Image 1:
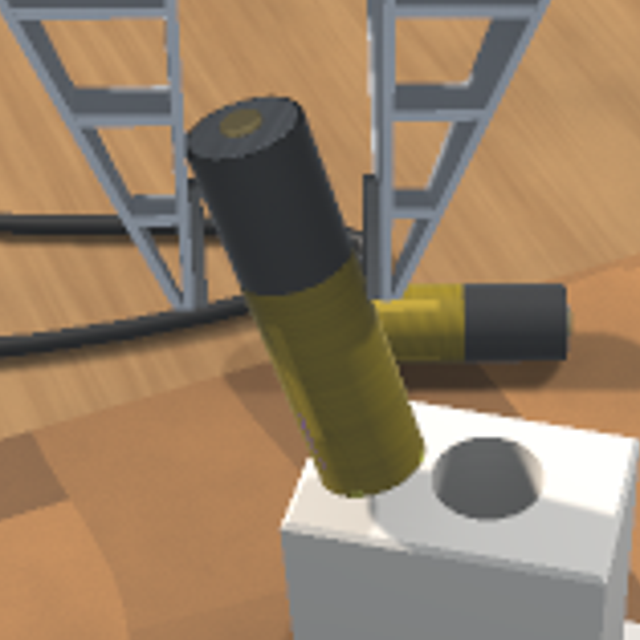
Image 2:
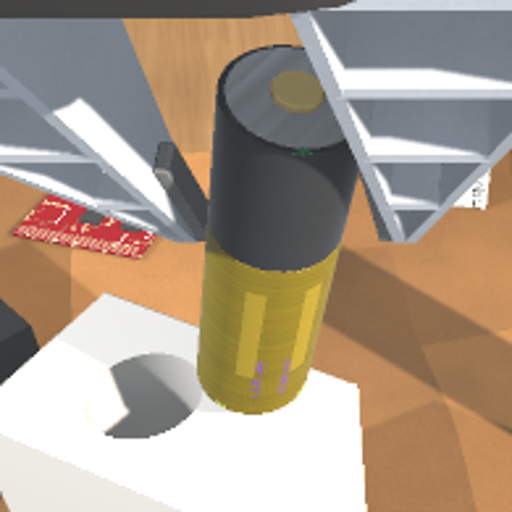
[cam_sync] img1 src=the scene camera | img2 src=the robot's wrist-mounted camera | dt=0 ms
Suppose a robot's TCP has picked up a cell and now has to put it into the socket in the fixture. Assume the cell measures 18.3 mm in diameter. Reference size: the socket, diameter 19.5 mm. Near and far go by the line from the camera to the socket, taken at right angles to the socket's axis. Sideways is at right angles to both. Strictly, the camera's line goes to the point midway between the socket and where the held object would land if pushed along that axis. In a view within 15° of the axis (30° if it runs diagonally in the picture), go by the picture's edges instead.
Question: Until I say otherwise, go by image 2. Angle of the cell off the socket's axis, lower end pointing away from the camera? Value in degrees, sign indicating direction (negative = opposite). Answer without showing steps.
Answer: 15

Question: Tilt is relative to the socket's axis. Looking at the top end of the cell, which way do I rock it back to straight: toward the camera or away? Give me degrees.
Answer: Away from the camera, 15°

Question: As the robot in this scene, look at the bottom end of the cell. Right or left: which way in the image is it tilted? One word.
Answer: left

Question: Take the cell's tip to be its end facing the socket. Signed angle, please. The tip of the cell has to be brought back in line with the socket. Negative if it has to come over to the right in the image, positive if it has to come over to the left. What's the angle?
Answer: -8°
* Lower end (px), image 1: (373, 462)
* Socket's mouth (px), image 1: (488, 477)
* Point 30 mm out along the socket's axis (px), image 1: (488, 352)
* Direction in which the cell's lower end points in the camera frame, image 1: [0.20, 0.74, 0.64]
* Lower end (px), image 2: (253, 367)
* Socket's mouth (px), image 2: (144, 394)
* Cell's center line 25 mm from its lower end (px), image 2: (266, 284)
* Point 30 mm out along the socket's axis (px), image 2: (107, 266)
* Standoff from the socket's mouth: 8 mm
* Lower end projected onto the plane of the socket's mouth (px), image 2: (258, 397)
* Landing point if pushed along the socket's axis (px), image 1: (375, 493)
